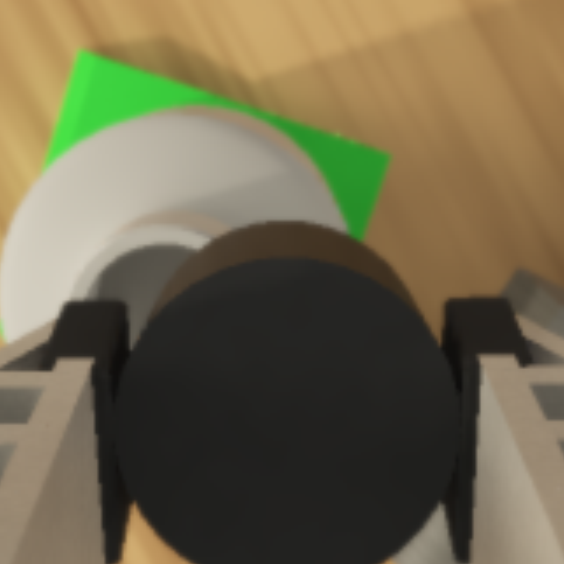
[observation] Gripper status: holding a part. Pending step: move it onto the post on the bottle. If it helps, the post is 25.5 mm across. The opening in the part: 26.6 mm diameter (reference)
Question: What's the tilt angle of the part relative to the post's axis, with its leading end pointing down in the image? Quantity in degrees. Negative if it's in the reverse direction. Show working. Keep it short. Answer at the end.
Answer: Leading end at (285, 360)
20 mm back along its center line: (286, 408)
If it were straight, that would be at (286, 407)
The difference has a component of 1.6 px down in the image
At about 10.52 px/mm, that's 1.6 / 10.52 = 0.2 mm
Its rear end leans asin(0.2 / 20) = 1° that way, so its leading end points up in the image
So: -1
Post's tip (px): (165, 328)
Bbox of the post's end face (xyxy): [65, 229, 265, 425]
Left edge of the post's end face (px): (65, 328)
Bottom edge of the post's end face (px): (166, 426)
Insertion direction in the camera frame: [0.00, -0.17, 0.99]
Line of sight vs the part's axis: 13 degrees
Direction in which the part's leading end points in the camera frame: [0.01, -0.18, 0.98]
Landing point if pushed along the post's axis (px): (284, 326)
